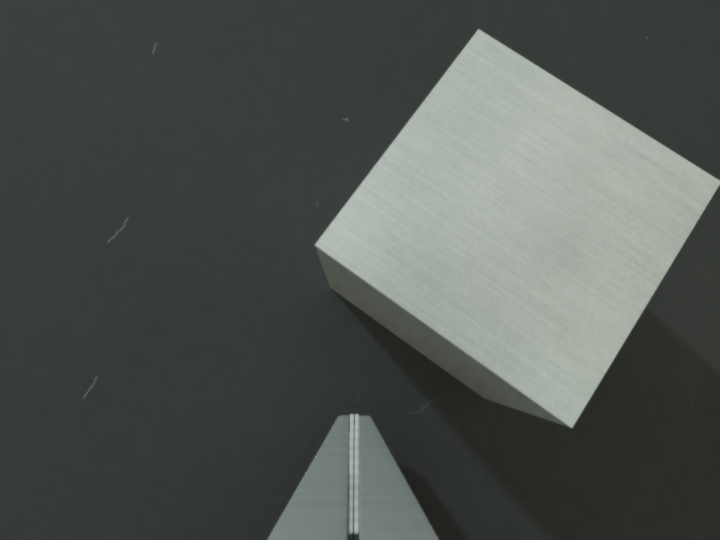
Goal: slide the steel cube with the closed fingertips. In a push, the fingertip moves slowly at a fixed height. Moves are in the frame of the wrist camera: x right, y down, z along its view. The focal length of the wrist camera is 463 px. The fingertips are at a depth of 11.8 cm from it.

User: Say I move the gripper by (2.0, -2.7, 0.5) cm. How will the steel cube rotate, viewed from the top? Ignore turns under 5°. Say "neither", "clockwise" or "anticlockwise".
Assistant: neither
